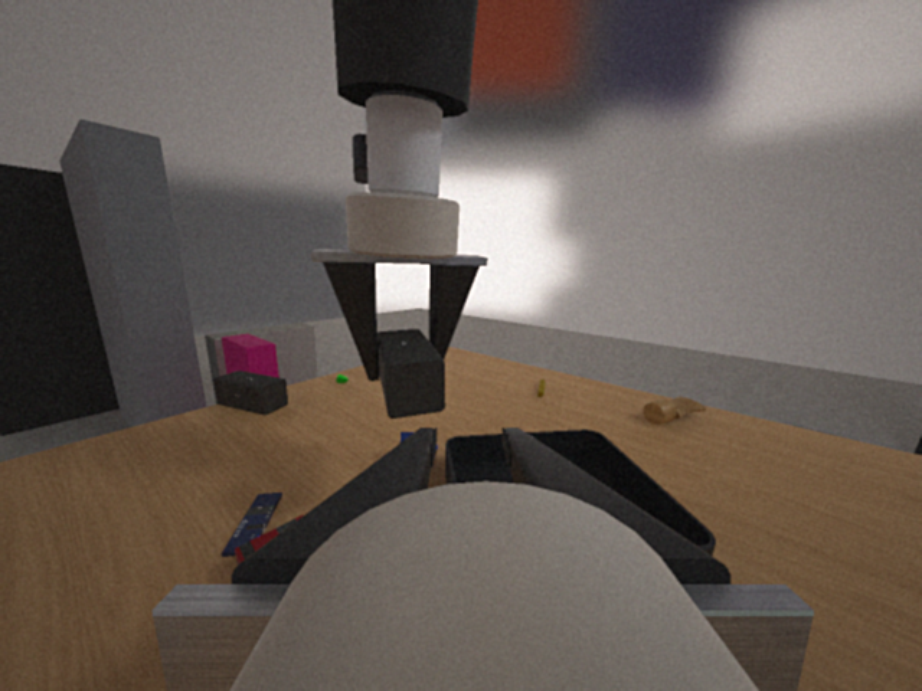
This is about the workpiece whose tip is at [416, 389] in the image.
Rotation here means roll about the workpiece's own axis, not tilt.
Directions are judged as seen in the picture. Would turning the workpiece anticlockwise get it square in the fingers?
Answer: no
